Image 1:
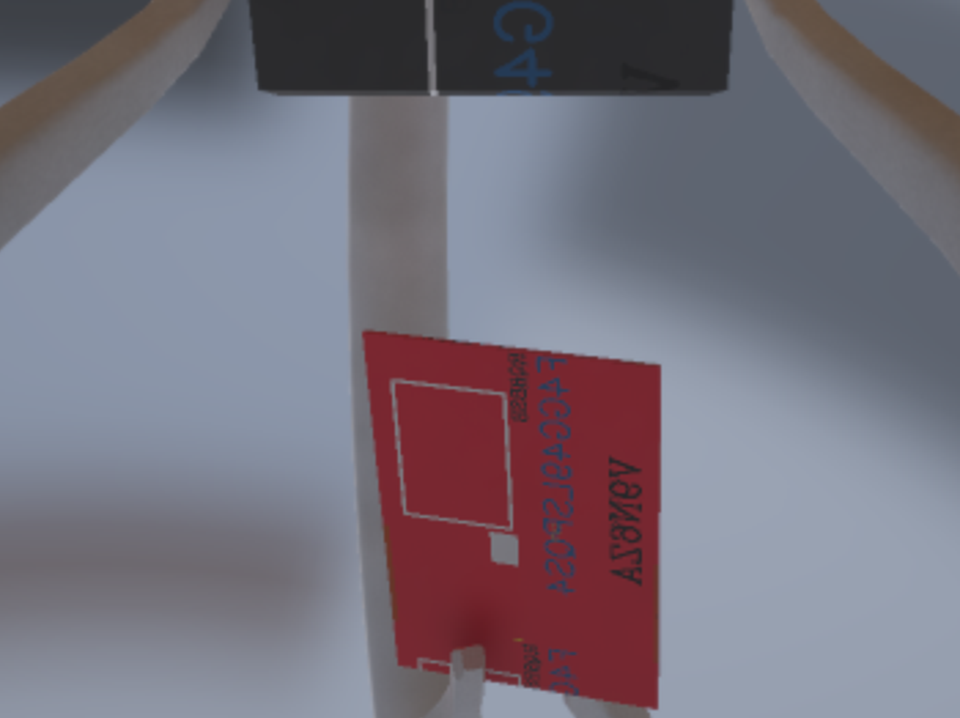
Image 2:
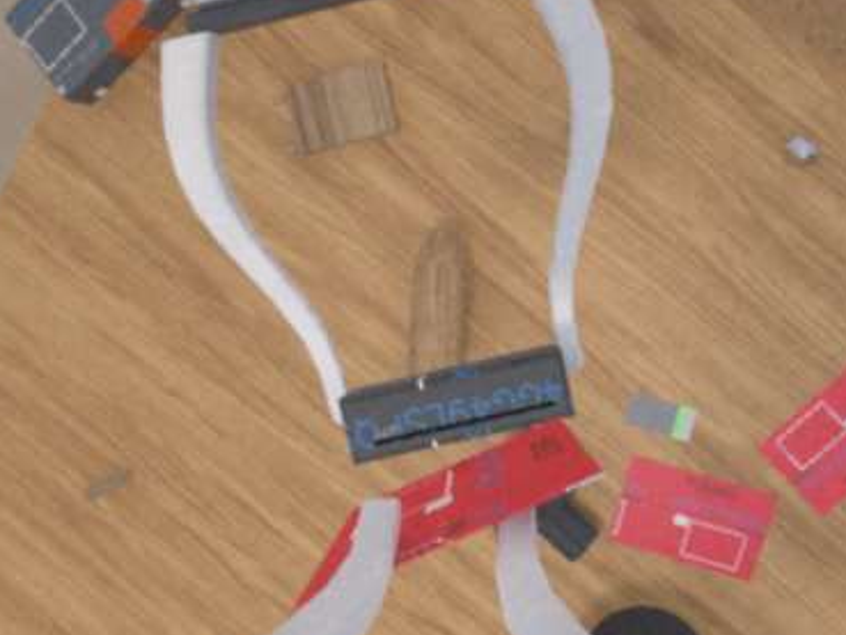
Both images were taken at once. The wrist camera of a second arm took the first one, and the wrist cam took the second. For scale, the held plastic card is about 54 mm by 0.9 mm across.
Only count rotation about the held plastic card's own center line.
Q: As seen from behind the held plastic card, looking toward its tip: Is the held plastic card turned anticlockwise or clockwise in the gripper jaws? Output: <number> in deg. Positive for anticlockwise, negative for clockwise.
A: 25.6
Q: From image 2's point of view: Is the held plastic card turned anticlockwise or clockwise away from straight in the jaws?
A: anticlockwise
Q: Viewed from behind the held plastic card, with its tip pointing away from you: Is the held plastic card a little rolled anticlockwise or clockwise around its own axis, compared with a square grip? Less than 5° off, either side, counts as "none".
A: anticlockwise
